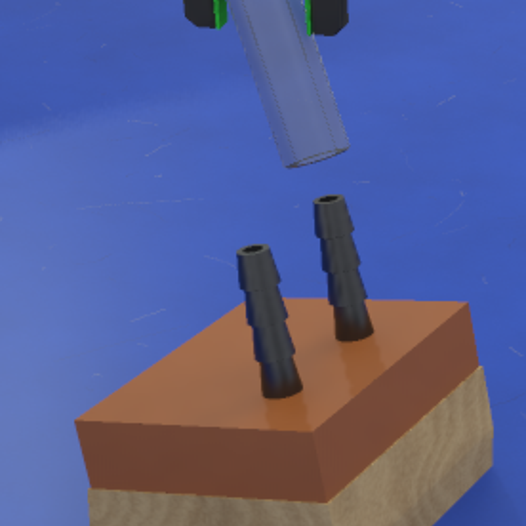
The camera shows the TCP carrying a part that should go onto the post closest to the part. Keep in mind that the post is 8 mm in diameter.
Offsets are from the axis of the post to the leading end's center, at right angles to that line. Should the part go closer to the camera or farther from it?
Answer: Closer
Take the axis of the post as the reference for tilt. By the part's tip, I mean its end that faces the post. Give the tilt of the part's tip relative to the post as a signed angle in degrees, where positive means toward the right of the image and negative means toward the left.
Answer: +7.4°
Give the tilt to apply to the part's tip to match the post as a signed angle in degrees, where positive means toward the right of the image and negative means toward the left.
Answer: -7.4°
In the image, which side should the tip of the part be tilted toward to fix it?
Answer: Left
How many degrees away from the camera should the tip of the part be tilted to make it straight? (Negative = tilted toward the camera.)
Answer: 8.8°
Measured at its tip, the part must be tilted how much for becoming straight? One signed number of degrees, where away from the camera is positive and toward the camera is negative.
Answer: +8.8°
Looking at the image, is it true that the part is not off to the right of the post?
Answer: Yes
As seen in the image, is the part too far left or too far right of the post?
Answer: Too far left
